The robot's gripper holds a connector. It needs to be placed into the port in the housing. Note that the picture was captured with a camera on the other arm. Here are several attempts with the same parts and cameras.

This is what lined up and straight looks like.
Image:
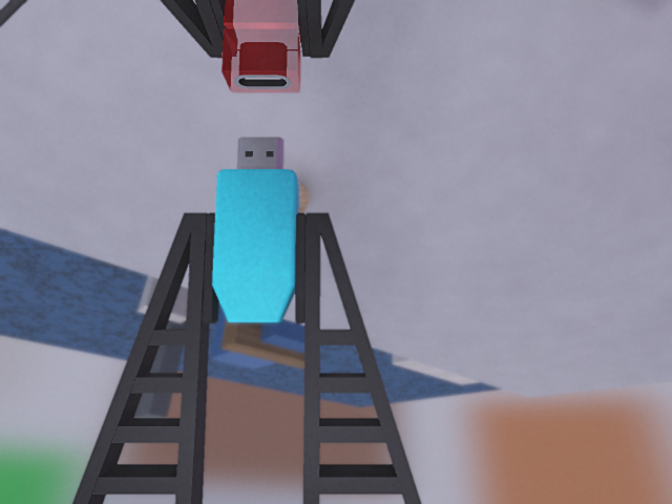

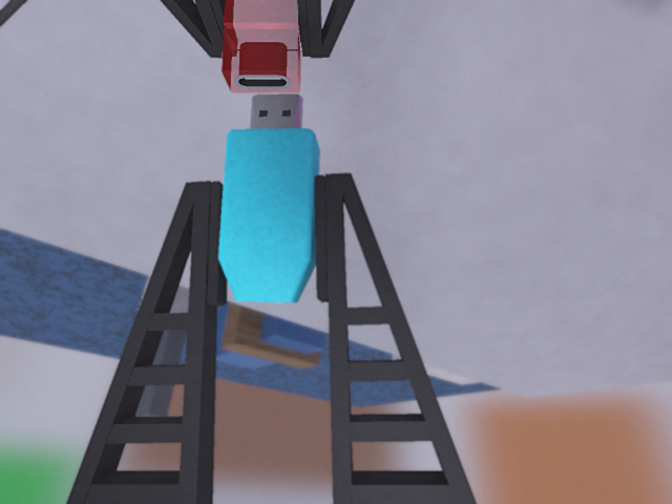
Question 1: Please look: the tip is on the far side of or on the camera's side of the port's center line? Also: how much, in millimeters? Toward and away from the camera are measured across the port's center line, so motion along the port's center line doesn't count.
camera's side, 10 mm
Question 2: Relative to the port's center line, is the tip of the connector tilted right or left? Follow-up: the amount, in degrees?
right, 1°
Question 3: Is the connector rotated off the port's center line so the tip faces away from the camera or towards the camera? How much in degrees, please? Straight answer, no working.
0°
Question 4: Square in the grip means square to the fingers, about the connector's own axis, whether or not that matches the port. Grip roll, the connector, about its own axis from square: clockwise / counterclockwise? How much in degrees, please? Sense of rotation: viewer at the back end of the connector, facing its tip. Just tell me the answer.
0°
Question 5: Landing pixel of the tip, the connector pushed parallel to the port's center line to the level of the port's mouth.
[278, 52]

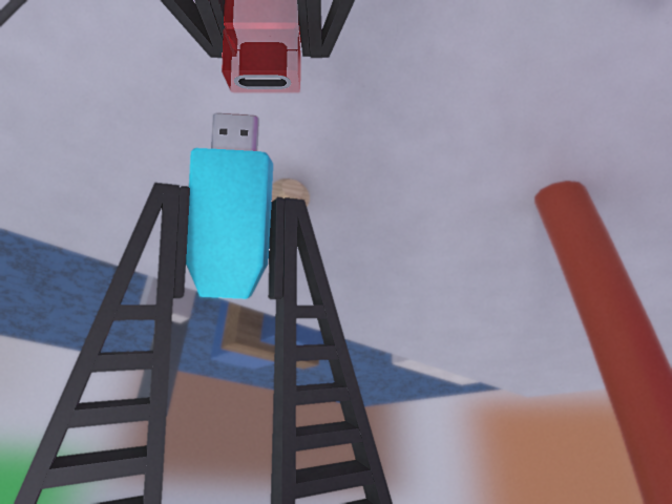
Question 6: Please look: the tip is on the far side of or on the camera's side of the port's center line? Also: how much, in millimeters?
0 mm
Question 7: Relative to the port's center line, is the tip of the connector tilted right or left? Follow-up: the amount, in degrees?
right, 1°
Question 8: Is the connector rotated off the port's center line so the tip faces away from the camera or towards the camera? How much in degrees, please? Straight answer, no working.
towards, 9°
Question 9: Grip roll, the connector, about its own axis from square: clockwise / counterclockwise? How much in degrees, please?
counterclockwise, 23°
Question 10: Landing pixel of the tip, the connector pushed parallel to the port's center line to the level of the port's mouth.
[237, 79]

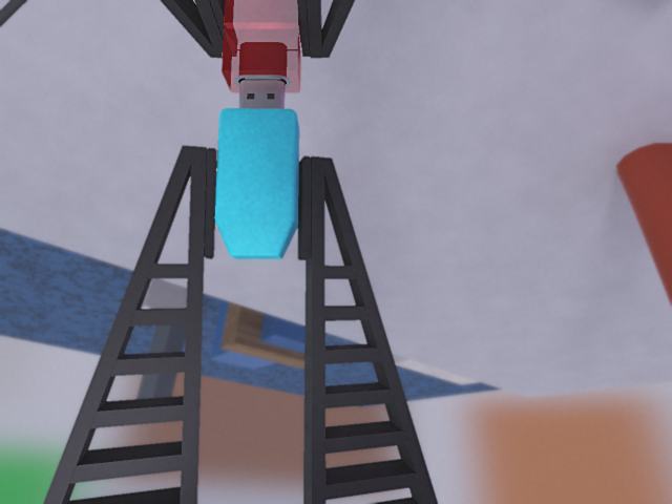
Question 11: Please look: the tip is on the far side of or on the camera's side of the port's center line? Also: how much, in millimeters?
0 mm
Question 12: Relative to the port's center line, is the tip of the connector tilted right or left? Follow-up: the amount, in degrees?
0°
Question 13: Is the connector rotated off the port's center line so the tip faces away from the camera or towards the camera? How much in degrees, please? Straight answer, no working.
0°
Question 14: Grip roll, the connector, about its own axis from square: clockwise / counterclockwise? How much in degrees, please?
counterclockwise, 16°
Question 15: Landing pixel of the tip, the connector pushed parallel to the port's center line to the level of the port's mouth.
[262, 82]

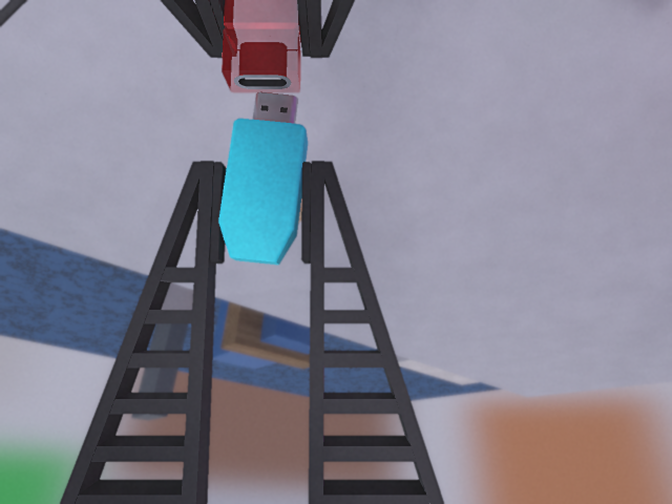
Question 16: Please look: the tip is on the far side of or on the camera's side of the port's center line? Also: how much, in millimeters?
far side, 4 mm
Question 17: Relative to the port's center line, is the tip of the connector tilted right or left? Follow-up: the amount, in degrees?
right, 6°
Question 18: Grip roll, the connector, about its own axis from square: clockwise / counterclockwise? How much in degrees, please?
0°
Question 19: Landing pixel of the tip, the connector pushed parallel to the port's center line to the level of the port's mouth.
[277, 93]

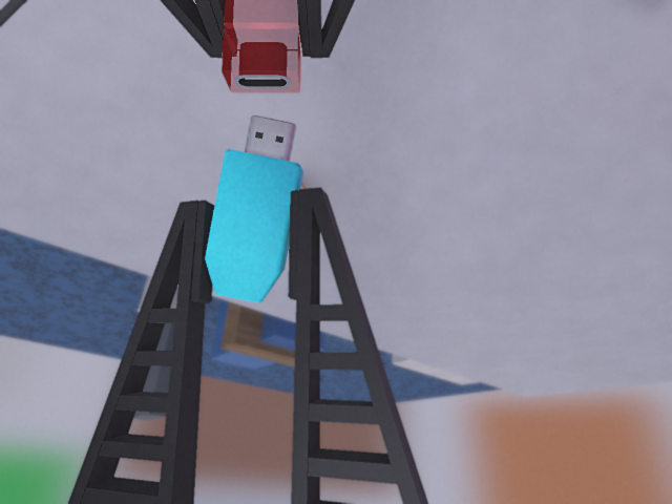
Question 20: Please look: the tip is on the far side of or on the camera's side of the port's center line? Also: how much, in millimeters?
camera's side, 1 mm
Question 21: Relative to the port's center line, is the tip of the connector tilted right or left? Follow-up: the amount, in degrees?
right, 9°
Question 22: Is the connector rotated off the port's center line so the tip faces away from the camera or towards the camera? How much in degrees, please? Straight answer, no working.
towards, 14°
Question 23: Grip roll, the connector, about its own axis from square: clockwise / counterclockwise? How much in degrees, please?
clockwise, 16°
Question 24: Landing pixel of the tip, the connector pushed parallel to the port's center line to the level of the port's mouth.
[274, 79]

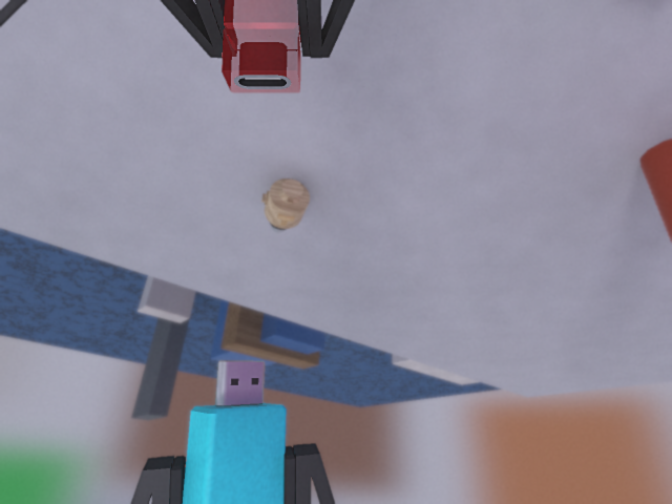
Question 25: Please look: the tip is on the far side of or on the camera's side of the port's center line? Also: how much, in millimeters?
0 mm
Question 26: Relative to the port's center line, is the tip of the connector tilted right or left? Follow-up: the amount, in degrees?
right, 1°
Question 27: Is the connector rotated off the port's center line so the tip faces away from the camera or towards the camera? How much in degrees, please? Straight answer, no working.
away, 8°
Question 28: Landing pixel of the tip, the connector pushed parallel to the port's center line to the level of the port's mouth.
[251, 82]

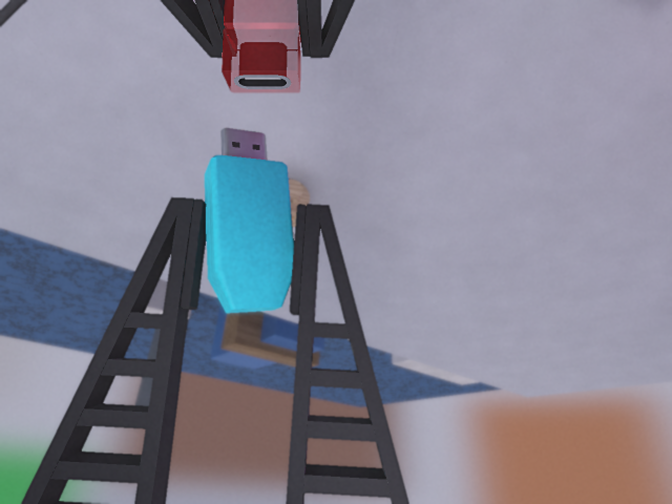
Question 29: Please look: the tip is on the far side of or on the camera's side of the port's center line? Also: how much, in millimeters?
far side, 2 mm
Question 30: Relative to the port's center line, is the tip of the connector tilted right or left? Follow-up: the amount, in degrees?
left, 5°
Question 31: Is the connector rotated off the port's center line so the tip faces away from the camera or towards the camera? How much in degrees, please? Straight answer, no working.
away, 6°
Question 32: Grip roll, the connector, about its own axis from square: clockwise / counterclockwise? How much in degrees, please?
clockwise, 26°
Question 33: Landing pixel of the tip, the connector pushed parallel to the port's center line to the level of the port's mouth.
[245, 85]
